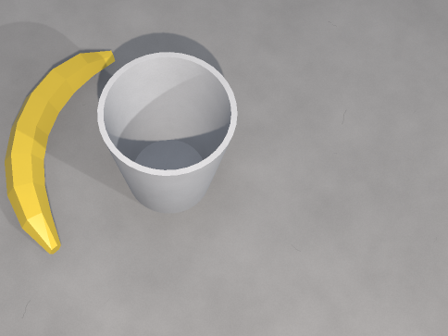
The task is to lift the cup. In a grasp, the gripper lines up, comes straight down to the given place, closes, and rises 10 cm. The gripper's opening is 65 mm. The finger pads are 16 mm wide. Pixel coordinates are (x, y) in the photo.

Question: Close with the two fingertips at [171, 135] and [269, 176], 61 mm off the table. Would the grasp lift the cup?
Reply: Yes
